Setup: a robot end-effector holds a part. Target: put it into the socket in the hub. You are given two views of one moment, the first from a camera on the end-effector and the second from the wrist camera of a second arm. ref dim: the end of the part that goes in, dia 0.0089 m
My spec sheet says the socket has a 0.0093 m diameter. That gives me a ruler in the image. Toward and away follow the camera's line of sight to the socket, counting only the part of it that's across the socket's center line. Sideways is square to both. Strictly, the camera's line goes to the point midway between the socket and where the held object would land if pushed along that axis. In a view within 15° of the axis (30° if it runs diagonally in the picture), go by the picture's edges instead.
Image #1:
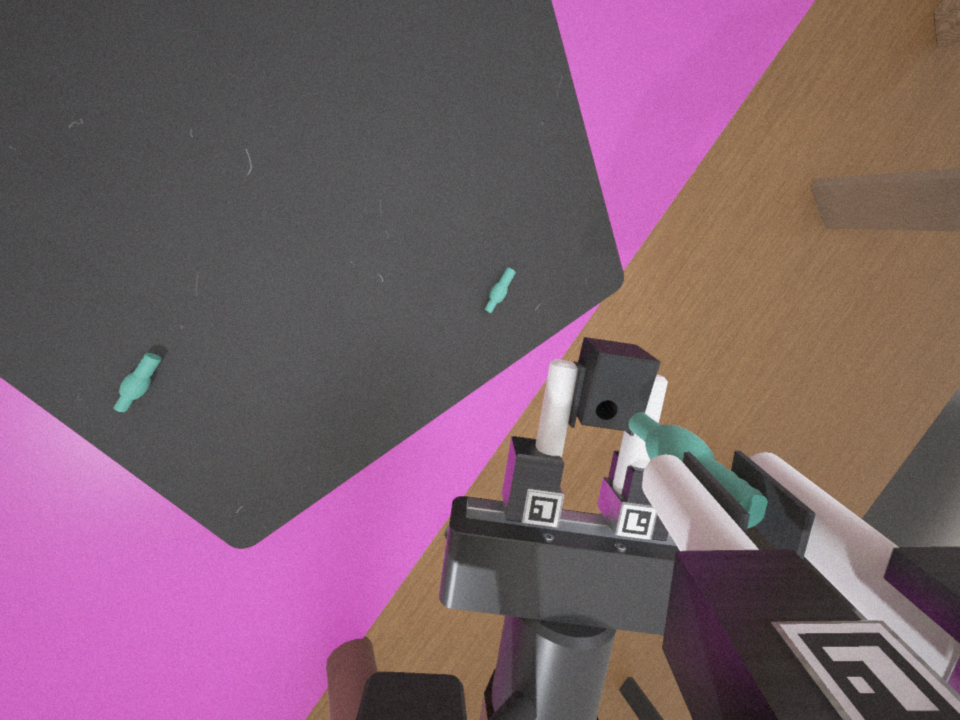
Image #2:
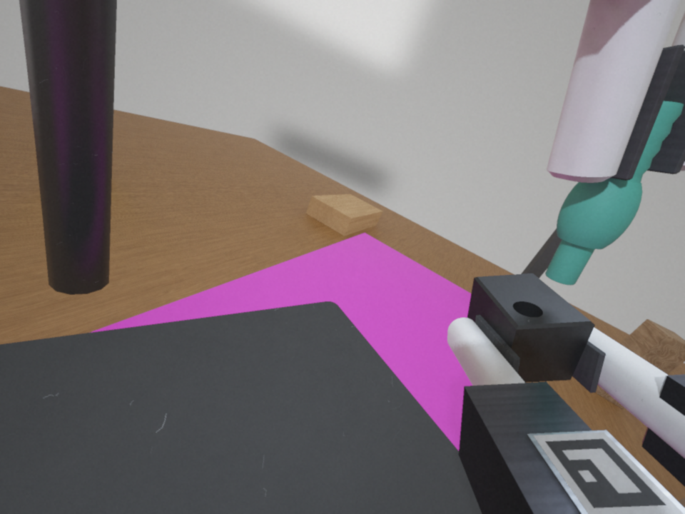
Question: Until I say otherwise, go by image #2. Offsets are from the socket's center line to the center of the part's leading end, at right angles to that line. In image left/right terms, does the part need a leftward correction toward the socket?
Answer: Yes

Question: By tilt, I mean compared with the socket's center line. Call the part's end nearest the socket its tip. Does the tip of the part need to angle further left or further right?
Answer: Further right

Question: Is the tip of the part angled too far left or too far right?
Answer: Too far left

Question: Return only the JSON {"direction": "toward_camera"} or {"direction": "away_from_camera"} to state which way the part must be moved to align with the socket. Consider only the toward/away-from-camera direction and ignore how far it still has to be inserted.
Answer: {"direction": "toward_camera"}

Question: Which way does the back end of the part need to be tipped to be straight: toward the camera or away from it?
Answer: The back end needs to be tipped toward the camera.

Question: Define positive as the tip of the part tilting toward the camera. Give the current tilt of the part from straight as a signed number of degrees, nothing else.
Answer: 8

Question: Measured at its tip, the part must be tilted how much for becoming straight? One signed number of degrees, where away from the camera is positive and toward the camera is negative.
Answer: +8°
